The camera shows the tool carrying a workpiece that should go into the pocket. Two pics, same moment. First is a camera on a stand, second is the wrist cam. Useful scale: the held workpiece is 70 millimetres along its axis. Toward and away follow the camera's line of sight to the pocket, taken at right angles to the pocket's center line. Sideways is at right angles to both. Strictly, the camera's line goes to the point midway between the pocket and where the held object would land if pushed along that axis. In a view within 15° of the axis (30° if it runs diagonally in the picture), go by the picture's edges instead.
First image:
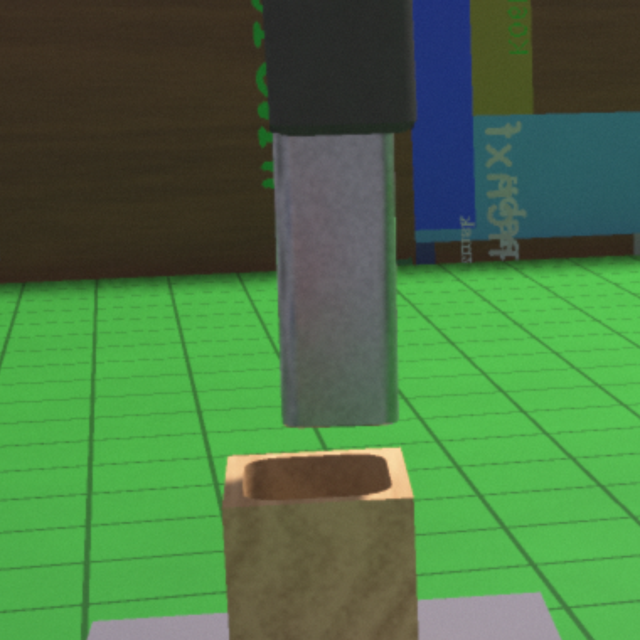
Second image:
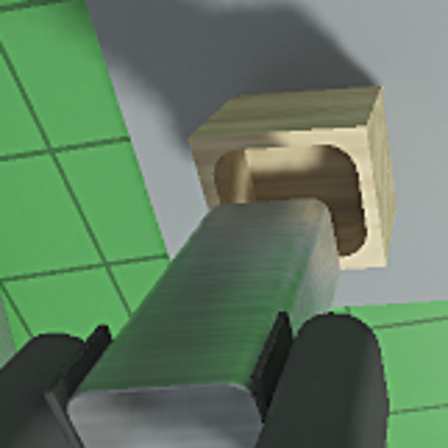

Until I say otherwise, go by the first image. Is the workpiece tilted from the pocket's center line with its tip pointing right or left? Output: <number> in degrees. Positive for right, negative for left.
-1

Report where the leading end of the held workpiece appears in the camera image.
(338, 411)

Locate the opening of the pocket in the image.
(316, 475)

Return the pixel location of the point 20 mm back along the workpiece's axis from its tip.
(336, 301)

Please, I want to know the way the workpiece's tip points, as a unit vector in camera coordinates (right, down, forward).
[-0.01, 0.98, 0.21]

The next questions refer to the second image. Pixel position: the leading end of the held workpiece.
(275, 245)

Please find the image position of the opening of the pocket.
(292, 205)

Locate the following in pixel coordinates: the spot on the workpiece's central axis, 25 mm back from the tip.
(249, 299)

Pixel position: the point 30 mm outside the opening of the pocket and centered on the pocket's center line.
(264, 259)

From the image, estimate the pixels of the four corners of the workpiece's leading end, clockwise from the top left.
(202, 205), (327, 196), (344, 283), (228, 291)

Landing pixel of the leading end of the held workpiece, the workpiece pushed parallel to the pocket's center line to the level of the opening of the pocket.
(286, 225)

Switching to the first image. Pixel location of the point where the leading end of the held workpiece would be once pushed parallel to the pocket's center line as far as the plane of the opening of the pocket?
(341, 477)
